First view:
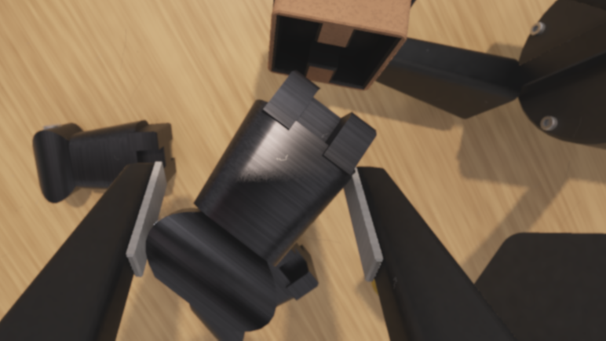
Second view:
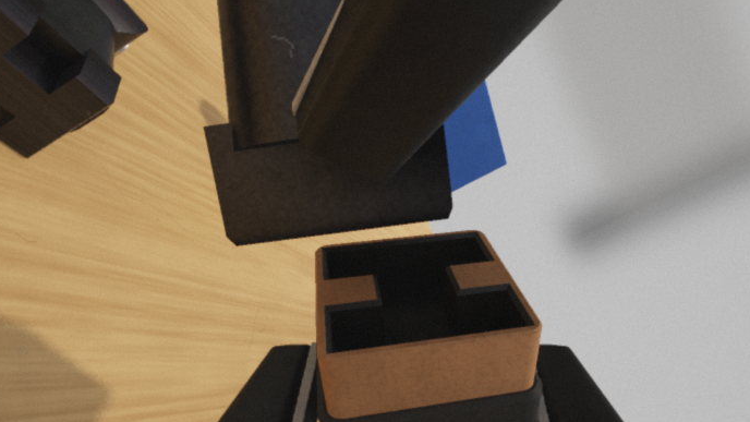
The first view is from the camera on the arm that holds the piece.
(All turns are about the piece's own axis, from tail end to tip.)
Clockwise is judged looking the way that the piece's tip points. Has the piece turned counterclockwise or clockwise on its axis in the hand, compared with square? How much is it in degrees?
Clockwise, 8.2°

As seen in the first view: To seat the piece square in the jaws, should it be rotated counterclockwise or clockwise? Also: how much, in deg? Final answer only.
Counterclockwise, 8.2°

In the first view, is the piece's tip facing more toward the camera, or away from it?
Away
